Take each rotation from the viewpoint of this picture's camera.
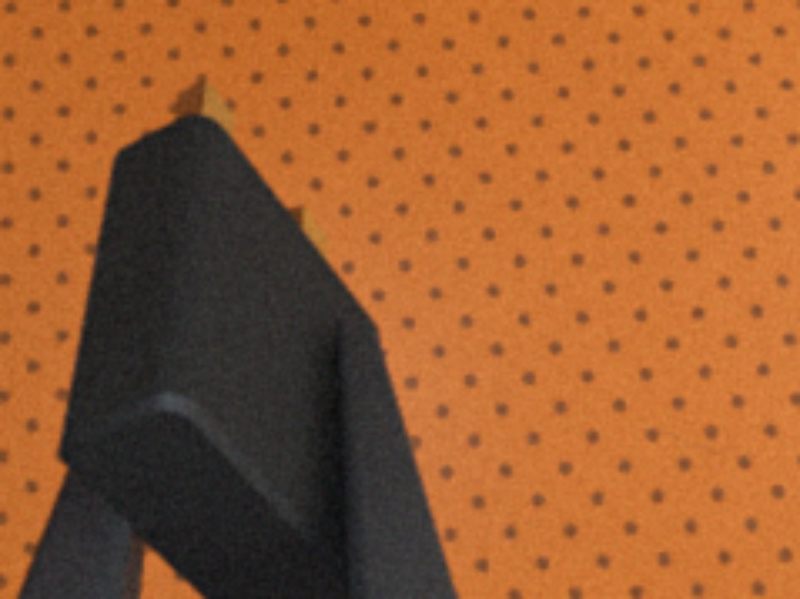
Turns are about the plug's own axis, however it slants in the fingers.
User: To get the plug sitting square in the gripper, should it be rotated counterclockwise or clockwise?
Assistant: clockwise
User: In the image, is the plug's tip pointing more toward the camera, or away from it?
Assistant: away
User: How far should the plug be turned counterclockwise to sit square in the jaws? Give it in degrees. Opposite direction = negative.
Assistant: -30
